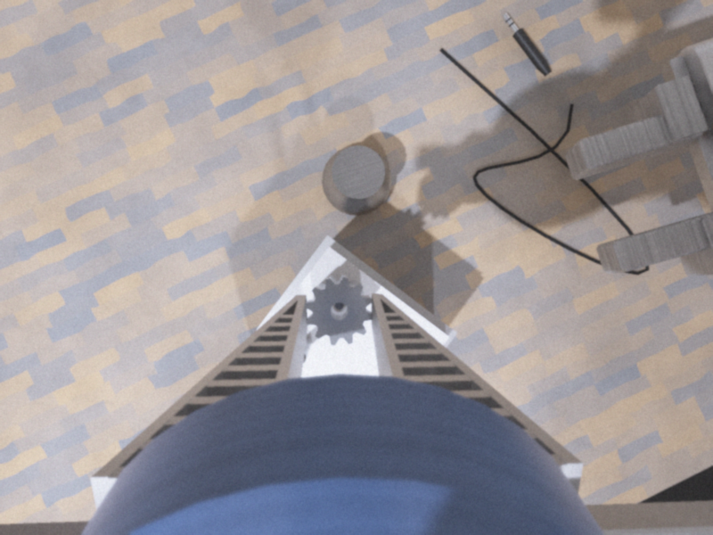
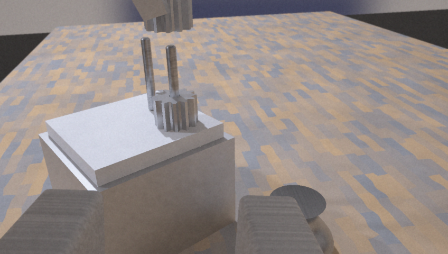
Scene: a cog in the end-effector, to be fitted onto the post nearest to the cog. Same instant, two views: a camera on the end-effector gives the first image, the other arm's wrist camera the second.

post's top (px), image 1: (339, 305)
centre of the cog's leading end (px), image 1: (339, 307)
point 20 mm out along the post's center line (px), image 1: (339, 310)
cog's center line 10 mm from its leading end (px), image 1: (339, 309)
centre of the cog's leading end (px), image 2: (169, 28)
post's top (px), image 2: (170, 45)
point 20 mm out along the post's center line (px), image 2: (167, 4)
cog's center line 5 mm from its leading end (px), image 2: (168, 17)
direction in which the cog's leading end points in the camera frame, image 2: [0.02, 0.90, 0.43]
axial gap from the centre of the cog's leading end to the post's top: 8.7 mm
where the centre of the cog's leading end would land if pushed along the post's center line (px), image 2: (170, 45)
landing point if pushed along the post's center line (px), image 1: (339, 305)
